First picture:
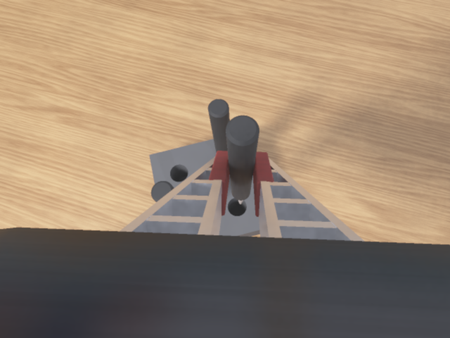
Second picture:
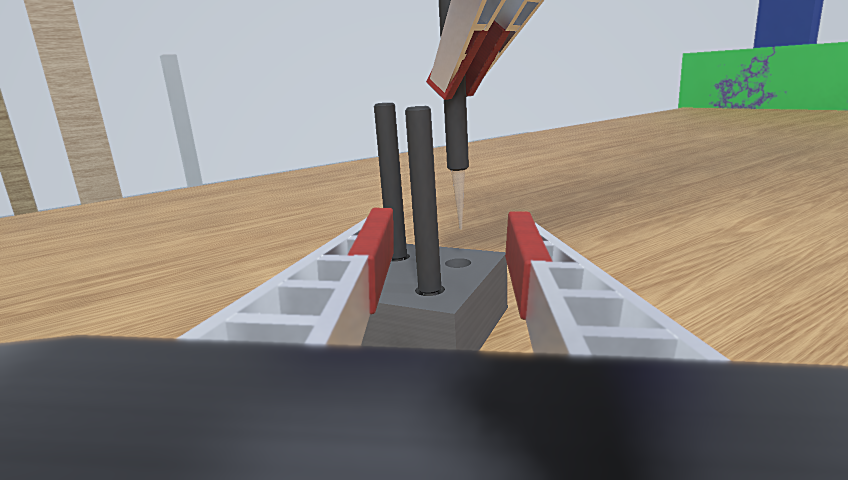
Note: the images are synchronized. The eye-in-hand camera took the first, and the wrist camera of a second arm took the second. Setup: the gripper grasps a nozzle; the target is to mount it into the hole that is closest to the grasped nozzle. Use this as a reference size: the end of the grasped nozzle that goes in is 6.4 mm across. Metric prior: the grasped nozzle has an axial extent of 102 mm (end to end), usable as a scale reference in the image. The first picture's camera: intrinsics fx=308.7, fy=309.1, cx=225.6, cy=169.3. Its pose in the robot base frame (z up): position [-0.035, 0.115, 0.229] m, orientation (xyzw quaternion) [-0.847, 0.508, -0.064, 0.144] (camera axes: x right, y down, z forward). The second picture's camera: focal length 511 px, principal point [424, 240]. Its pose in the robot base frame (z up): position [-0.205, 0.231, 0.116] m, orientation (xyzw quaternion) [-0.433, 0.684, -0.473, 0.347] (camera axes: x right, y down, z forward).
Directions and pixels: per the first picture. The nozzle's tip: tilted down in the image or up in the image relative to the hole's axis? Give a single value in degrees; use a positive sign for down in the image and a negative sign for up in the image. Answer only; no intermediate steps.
0.0
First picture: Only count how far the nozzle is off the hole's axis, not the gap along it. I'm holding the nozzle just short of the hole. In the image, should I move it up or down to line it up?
up
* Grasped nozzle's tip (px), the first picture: [240, 203]
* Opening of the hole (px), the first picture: [237, 206]
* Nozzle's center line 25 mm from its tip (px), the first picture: [240, 193]
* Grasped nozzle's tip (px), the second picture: [460, 229]
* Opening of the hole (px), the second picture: [458, 263]
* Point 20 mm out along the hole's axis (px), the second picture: [456, 222]
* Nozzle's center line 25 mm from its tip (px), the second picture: [458, 176]
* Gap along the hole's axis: 16 mm
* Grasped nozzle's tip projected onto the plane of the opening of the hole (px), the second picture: [462, 261]
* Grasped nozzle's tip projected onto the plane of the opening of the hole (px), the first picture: [240, 208]
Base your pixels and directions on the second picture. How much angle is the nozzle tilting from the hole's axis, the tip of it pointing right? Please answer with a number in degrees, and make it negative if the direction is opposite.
0.0
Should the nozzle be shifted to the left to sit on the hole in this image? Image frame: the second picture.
Yes
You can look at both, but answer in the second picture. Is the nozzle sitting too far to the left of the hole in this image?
No
